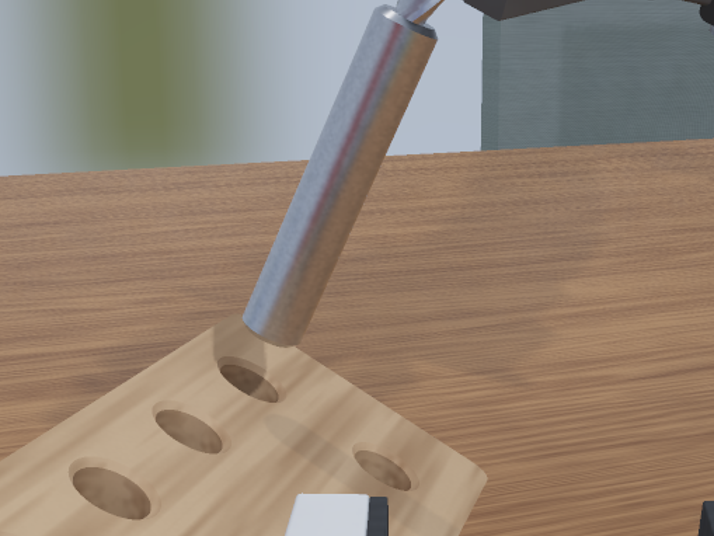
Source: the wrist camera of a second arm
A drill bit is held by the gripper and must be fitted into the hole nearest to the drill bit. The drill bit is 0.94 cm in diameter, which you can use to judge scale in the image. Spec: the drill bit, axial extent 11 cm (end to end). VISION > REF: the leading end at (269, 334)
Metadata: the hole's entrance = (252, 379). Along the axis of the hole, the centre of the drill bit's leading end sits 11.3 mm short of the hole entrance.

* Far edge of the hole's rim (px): (258, 368)
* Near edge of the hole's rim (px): (245, 391)
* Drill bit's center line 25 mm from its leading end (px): (336, 181)
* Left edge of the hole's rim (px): (223, 363)
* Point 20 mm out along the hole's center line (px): (310, 273)
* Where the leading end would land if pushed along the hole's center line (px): (236, 394)
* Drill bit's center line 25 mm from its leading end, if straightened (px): (349, 190)
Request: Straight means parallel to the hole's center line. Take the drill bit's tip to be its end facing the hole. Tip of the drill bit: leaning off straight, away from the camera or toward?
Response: Toward
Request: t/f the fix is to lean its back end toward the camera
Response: true
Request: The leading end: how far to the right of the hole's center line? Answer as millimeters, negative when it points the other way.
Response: -1.0
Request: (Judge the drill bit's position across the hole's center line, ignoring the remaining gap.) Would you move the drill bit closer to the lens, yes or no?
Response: No
